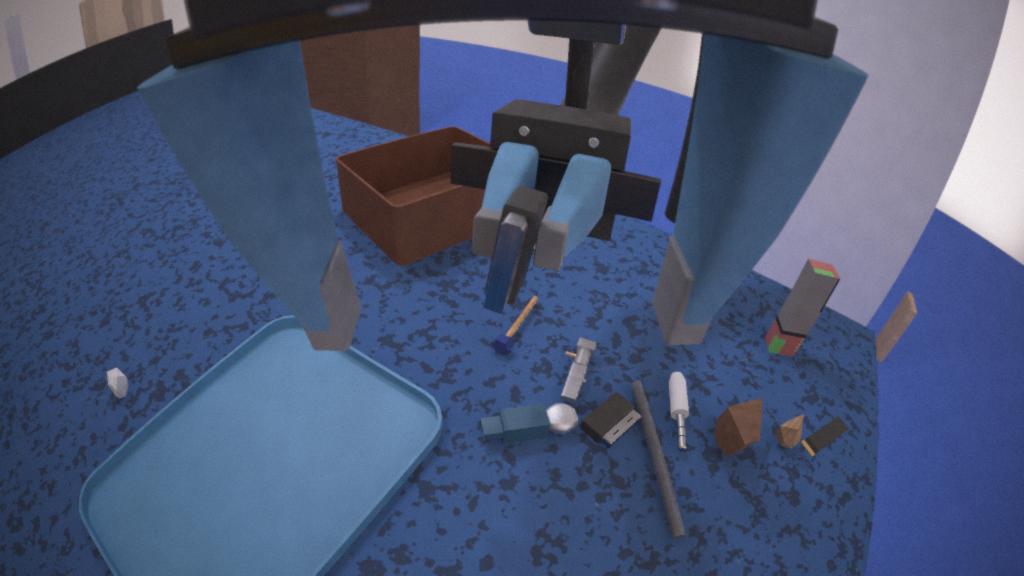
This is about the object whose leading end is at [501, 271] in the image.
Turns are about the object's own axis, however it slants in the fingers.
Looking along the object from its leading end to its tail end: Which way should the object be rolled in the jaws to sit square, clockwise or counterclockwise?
Counterclockwise
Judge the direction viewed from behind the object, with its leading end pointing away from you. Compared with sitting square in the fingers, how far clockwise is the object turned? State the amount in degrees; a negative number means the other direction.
-8
